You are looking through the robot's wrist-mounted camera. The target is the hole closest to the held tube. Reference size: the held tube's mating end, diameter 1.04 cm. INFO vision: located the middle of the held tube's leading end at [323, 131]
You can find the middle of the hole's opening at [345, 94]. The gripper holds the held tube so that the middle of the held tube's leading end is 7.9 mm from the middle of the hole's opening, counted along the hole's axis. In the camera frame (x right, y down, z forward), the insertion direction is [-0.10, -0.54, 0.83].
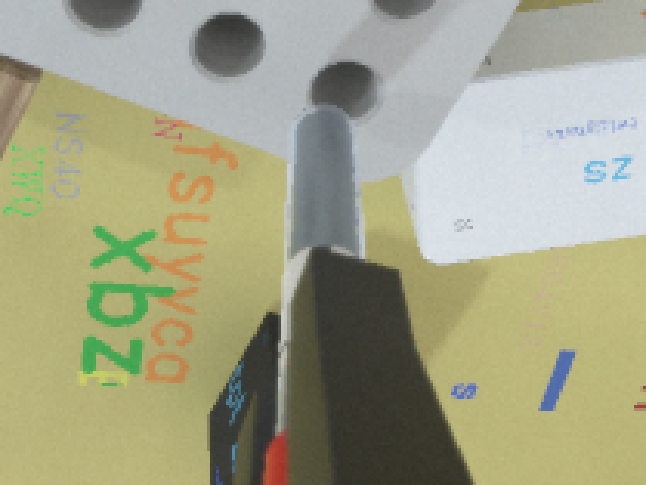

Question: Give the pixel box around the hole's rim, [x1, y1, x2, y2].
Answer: [311, 63, 379, 124]

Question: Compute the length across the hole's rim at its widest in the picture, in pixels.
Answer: 69 px

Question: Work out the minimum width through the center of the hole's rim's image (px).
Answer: 59 px

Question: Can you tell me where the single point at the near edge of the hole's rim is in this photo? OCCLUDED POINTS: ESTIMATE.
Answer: [339, 64]

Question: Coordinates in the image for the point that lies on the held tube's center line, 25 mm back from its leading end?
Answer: [324, 218]

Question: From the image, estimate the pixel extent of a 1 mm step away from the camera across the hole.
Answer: 5.4

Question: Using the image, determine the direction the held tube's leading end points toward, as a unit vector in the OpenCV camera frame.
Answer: [0.00, -0.50, 0.87]

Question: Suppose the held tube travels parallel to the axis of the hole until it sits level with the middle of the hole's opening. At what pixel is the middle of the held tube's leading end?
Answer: [318, 105]

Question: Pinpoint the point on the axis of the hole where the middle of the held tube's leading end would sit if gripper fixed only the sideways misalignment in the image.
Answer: [351, 119]

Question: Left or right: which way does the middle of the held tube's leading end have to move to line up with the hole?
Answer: right

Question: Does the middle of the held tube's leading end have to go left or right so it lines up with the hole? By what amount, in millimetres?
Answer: right, 4.7 mm

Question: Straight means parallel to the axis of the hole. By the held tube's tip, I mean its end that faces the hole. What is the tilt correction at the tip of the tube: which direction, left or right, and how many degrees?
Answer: Left, 5°

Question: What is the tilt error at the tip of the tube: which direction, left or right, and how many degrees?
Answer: Right, 5°

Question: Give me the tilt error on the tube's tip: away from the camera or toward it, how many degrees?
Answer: Away from the camera, 4°

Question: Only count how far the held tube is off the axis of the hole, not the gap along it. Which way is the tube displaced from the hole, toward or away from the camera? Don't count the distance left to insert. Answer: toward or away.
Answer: away
